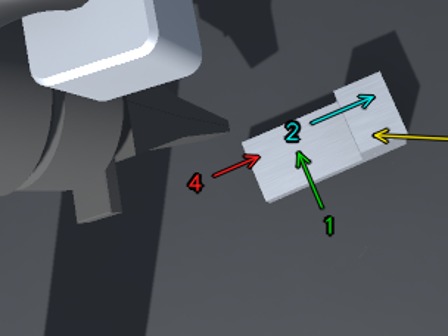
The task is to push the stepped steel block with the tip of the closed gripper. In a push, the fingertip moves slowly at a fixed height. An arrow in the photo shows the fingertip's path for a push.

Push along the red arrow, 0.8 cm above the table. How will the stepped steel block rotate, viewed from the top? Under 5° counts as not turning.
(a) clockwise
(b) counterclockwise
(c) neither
c
